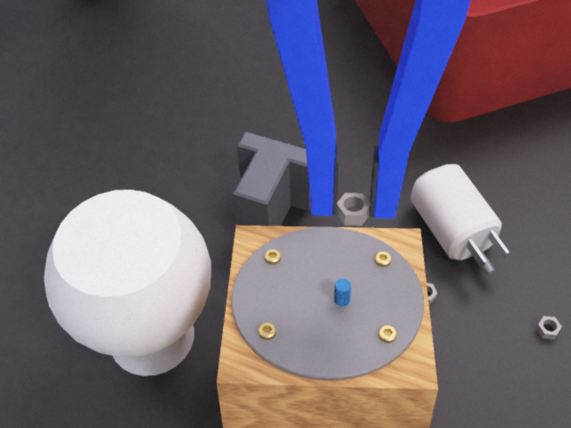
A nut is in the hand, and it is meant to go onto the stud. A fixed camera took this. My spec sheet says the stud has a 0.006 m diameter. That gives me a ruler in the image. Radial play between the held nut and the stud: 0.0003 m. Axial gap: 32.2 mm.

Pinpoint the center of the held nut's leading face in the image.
[353, 214]

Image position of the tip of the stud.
[342, 284]

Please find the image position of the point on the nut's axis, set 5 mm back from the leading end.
[353, 204]

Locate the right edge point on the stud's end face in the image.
[351, 285]

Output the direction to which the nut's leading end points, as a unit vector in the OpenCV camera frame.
[0.01, 0.67, 0.74]

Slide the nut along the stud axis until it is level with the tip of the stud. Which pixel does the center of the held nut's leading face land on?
[348, 278]

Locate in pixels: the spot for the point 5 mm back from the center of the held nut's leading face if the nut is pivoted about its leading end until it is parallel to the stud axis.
[353, 203]

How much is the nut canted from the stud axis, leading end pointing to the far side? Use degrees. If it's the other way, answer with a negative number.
3

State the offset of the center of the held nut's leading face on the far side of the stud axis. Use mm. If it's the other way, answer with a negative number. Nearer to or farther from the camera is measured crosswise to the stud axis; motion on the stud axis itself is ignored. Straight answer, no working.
2.7

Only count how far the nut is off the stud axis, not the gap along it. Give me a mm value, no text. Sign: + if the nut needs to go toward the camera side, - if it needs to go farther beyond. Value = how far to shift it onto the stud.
2.7
